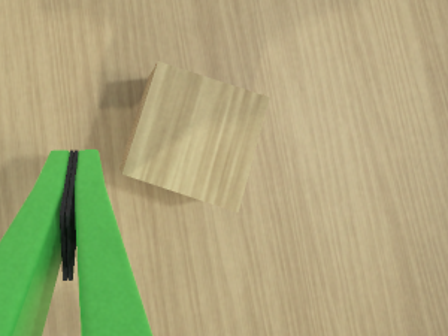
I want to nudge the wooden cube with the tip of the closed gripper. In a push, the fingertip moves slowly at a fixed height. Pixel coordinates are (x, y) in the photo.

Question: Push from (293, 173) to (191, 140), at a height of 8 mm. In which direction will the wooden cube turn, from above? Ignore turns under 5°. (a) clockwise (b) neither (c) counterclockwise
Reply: b

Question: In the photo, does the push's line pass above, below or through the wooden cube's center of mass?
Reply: Through it

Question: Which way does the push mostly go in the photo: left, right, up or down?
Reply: left
